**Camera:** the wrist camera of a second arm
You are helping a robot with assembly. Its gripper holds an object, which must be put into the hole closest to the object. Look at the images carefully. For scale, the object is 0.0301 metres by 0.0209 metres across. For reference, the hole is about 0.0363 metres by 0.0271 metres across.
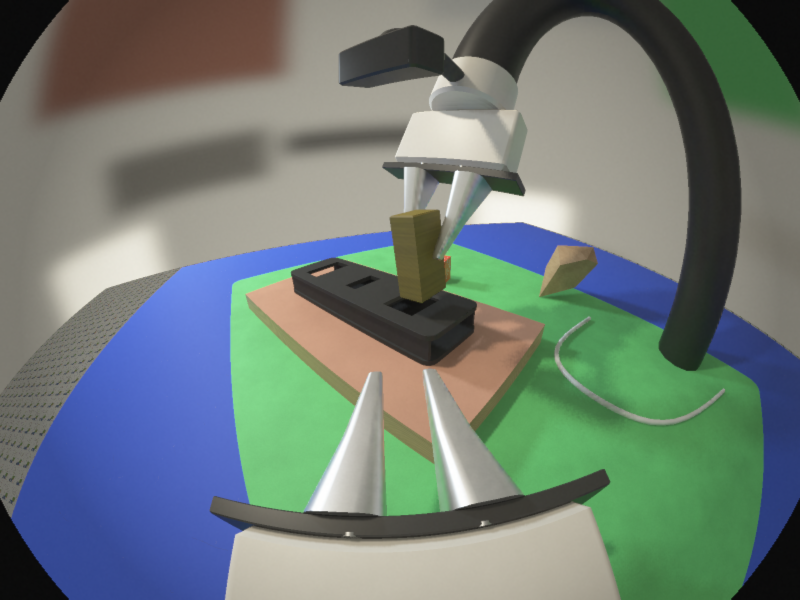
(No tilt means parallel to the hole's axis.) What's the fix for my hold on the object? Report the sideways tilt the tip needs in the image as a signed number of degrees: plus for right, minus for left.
-5°

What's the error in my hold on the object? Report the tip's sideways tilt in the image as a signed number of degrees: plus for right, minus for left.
5°

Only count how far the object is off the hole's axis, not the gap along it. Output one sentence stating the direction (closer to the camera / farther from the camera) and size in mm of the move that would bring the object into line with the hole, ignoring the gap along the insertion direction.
Move it 11.9 mm farther from the camera.

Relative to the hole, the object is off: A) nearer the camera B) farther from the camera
A

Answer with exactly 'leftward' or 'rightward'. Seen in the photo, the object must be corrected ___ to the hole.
leftward
